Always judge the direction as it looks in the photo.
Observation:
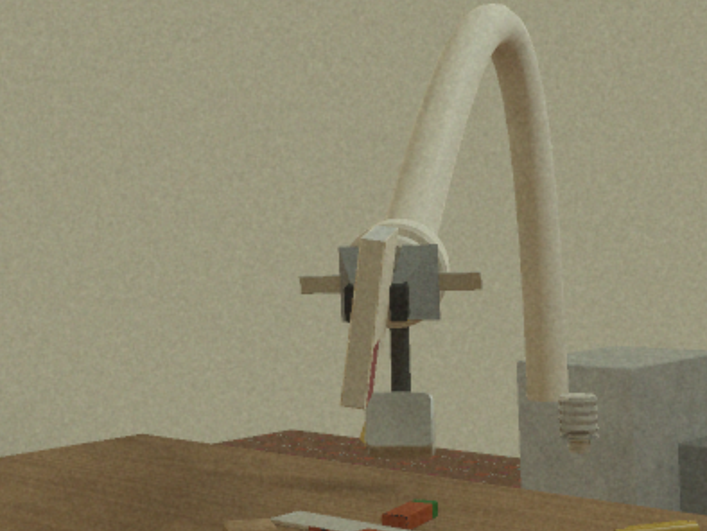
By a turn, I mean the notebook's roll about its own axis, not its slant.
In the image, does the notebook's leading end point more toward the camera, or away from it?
Toward

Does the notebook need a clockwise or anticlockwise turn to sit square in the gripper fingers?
Anticlockwise

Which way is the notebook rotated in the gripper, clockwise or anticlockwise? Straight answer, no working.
Clockwise
